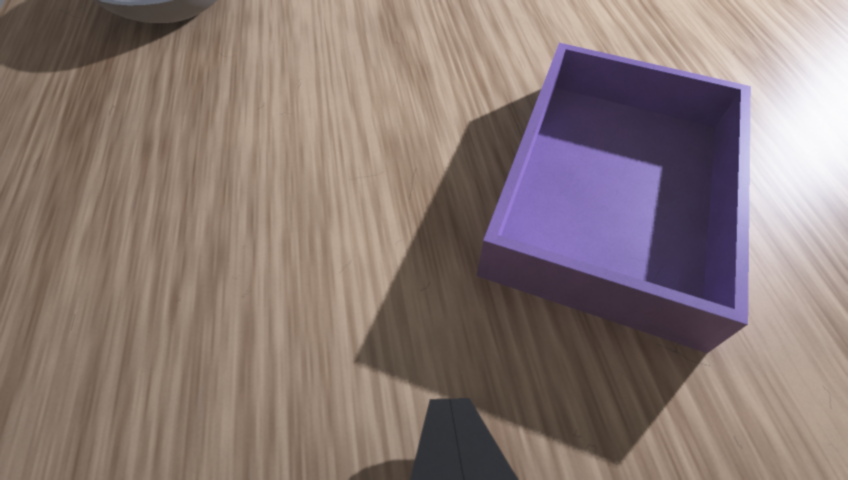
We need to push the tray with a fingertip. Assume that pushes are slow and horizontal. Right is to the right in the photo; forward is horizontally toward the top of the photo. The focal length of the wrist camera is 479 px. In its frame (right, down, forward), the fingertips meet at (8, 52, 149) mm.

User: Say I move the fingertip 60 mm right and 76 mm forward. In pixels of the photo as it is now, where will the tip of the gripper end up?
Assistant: (594, 213)

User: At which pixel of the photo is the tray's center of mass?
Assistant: (618, 181)

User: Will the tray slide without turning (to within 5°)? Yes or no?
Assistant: Yes
